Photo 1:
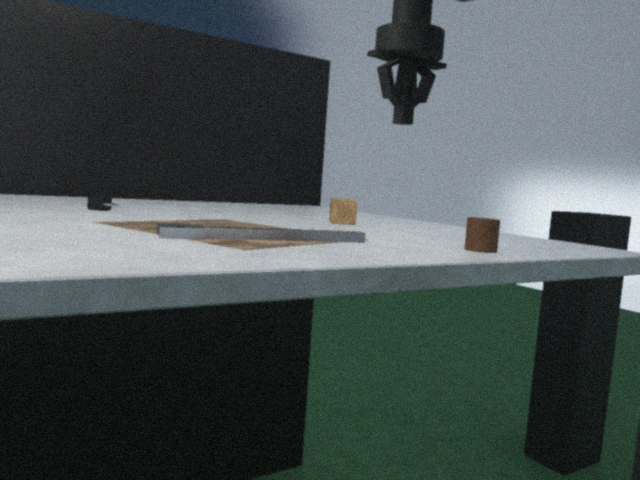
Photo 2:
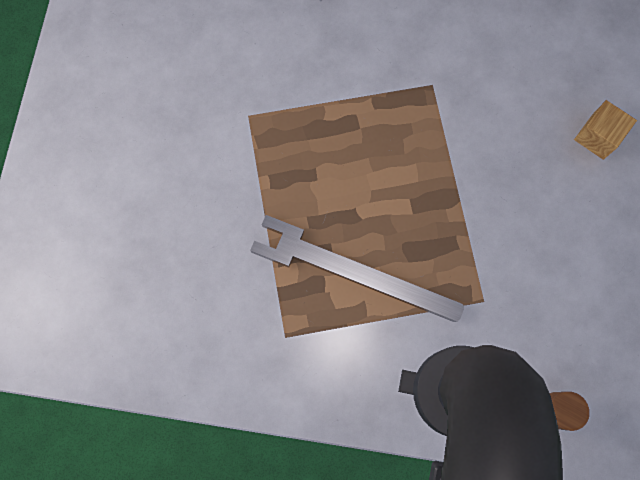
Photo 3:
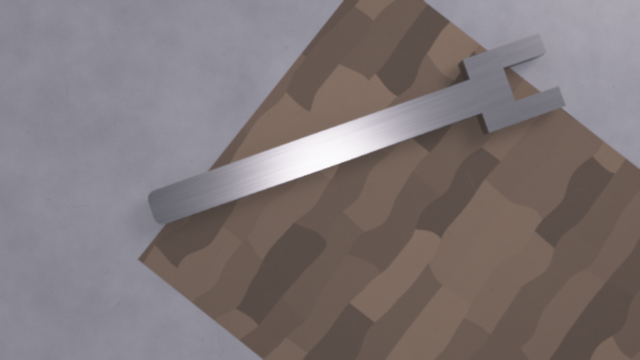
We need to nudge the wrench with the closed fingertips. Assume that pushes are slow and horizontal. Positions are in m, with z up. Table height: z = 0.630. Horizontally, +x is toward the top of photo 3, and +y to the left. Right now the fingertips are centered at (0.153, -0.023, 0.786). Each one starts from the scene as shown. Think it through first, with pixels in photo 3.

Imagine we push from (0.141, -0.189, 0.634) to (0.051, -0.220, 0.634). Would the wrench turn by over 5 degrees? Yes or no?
Center of mass: (370, 134)
Path: (365, 64) to (412, 198)
Looking along the push, its line passes 0.013 m left of the center of mass.
Pushing on the left turns it clockwise.
Answer: Yes

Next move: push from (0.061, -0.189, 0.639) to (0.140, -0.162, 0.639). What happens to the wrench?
Center of mass: (370, 134)
Path: (367, 182) to (325, 64)
Looking along the push, its line passes 0.013 m left of the center of mass.
Pushing on the left turns it clockwise.
Answer: It slides, and turns clockwise by about 30° (seen from above).
